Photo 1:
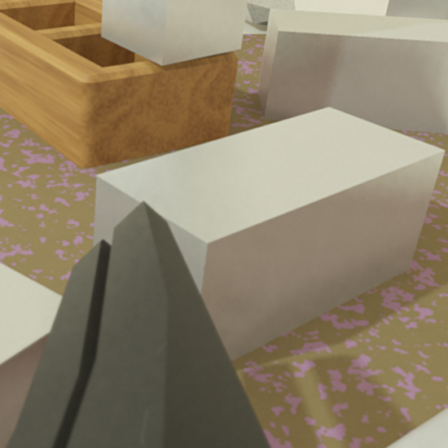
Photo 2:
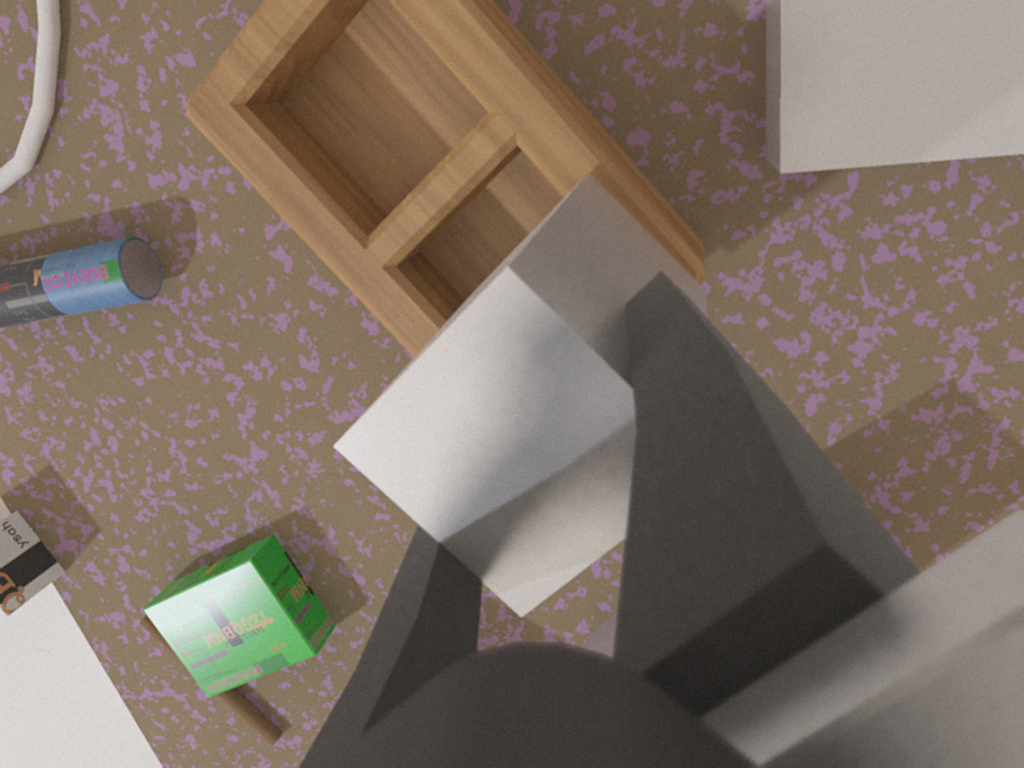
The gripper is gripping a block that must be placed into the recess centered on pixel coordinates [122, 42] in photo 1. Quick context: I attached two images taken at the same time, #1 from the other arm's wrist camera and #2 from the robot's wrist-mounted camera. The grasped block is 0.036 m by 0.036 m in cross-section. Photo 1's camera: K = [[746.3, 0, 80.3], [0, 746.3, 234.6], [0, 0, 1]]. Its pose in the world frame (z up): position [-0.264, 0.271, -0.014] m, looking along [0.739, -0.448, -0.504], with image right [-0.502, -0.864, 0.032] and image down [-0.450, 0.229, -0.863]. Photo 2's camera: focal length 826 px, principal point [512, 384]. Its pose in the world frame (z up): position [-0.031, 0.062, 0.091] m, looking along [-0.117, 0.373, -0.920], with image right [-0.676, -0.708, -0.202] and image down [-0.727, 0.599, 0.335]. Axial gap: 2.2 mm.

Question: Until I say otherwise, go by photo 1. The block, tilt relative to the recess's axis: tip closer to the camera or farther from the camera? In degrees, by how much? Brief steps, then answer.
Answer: Tip at [170, 42]
10 mm back along its center line: [172, 15]
If it were straight, that would be at [172, 14]
The difference has a component of 0.2 px closer to the camera
At about 0.69 px/mm, that's 0.2 / 0.69 = 0.3 mm
Its rear end leans asin(0.3 / 10) = 2° that way, so its tip points farther from the camera
So: Farther, 2°
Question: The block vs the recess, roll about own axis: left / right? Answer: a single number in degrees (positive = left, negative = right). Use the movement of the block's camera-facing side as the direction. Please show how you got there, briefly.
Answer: Across its tip, its midline runs from [130, 50] to [207, 35]
Matched to the recess, that would run from [128, 49] to [209, 36]
So it's rolled about 3° right
So: -3
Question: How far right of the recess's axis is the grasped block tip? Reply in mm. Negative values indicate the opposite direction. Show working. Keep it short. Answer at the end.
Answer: Tip at [170, 42], recess at [122, 42]
Gap along the axis ≈ 2.2 mm
Pushed straight in, it lands at [169, 48]
Its miss has a component of 47.6 px right
Scale that way ≈ 2.72 px/mm
Offset = 47.6 / 2.72 = 17.5 mm
So: 17.5
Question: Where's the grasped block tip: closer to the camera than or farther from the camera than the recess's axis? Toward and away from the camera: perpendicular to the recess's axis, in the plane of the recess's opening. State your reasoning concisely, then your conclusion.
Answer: Photo 1: tip at [170, 42], recess at [122, 42]
Photo 2: tip at [589, 288], recess at [512, 276]
Let g be the gap along the axis, d the offset away from photo 1's camera, and s the offset to the right in photo 1
s ≈ 17.5 mm
In photo 1 it looks 0.9 mm out along the axis: 0.96 g + 0.27 d - 0.01 s = 0.9
In photo 2 it looks 14.4 mm across the axis (right is positive): -0.77 d + 0.64 s = 14.4
Solving: g = 2.3 mm, d = -4.2 mm
So: Closer
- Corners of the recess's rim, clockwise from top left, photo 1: [47, 35], [137, 23], [199, 50], [104, 65]
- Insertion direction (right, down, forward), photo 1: [-0.03, 0.86, 0.50]
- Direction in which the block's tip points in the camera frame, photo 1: [-0.03, 0.85, 0.53]
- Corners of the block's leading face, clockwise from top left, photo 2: [588, 172], [706, 290], [589, 394], [478, 286]
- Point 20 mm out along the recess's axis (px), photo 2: [493, 296]
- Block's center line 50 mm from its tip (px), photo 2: [554, 366]
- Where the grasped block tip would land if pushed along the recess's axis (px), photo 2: [590, 286]
